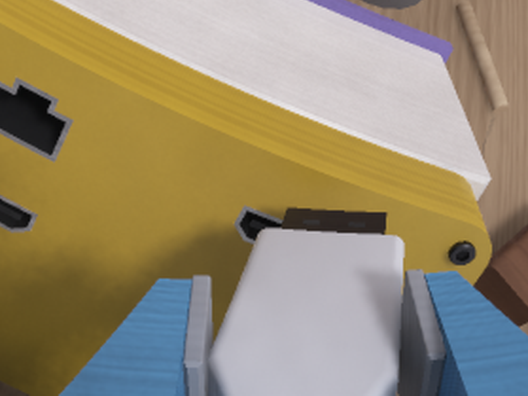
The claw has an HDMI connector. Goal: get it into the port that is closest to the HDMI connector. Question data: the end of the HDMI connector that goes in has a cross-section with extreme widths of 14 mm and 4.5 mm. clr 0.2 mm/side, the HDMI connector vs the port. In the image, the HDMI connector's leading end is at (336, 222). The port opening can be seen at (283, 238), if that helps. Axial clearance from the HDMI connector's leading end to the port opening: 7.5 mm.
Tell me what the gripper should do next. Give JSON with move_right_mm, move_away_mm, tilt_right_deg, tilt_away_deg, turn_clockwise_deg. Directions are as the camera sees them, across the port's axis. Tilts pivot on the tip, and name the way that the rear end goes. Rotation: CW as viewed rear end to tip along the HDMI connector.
{"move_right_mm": -7.7, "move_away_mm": 8.2, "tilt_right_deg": 6, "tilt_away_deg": 5, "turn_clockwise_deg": 24}

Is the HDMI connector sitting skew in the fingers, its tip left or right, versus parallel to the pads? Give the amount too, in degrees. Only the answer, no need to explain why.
right, 10 degrees

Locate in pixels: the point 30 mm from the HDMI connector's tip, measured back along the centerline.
(310, 345)

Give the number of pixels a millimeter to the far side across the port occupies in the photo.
5.0

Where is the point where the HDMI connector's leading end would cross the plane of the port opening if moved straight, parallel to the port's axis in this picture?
(335, 196)

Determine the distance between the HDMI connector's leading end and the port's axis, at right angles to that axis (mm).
11 mm
